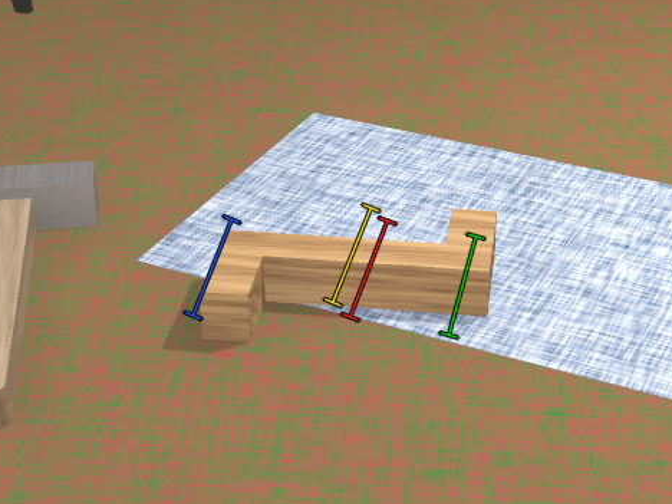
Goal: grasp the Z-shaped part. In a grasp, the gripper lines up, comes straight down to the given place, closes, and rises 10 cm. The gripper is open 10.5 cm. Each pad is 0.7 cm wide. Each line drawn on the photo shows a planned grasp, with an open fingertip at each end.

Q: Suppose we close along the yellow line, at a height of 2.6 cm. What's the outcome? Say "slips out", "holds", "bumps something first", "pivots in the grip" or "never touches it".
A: holds
